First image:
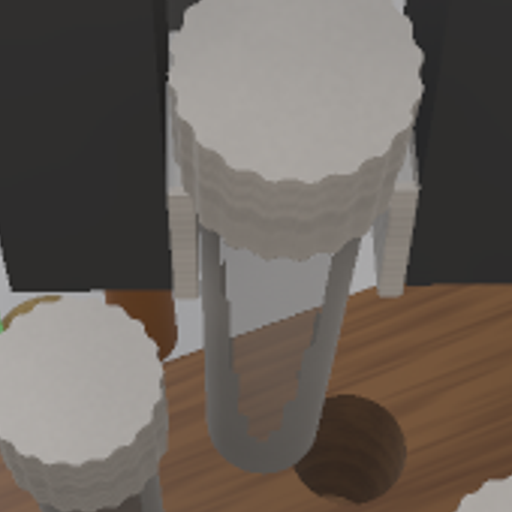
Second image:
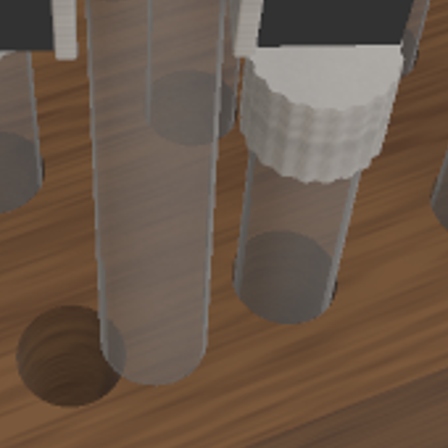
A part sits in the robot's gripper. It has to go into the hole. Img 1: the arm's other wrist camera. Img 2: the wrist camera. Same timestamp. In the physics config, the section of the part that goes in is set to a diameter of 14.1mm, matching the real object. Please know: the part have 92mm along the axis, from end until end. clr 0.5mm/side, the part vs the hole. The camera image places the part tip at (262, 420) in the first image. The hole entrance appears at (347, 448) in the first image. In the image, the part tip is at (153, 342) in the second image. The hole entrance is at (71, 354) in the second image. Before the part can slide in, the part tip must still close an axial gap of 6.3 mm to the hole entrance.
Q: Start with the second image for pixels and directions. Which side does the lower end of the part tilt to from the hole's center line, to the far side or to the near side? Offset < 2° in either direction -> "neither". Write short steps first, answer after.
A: If it were straight, the part would be seen about 27° from end-on
It's seen about 33° from end-on
Its upper end leans 33 - 27 = 6° to the far side, so its lower end points to the near side
So: Near side
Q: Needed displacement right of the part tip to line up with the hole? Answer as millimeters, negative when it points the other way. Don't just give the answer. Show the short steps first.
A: Lower end at (153, 342), hole at (71, 354)
Gap along the axis ≈ 6.3 mm
Pushed straight in, it lands at (152, 363)
Its miss has a component of 81.5 px right
Scale that way ≈ 7.25 px/mm
Offset = 81.5 / 7.25 = 11.2 mm
So: -11.2
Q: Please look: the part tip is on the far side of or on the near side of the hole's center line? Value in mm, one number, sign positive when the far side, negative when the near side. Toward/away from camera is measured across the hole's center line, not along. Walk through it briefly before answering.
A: The second image: lower end at (153, 342), hole at (71, 354)
The first image: lower end at (262, 420), hole at (347, 448)
Let g be the gap along the axis, d the offset away from the second image's camera, and s the offset to the right in the second image
s ≈ 11.2 mm
In the second image it looks 0.7 mm out along the axis: 0.44 g + 0.89 d - 0.06 s = 0.7
In the first image it looks 1.2 mm out along the axis: 0.36 g - 0.91 d - 0.22 s = 1.2
Solving: g = 6.3 mm, d = -1.6 mm
So: -1.6
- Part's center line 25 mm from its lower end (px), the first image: (267, 361)
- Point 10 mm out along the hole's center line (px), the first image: (353, 420)
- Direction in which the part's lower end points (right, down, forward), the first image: [0.01, 0.37, 0.93]
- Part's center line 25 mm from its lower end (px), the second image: (154, 225)
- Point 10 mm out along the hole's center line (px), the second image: (68, 320)
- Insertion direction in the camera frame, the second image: [0.03, 0.66, 0.75]
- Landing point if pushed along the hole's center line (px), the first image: (261, 438)
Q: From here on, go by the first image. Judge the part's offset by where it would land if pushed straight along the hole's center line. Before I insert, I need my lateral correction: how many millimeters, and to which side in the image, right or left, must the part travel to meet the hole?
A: 11.3 mm, right
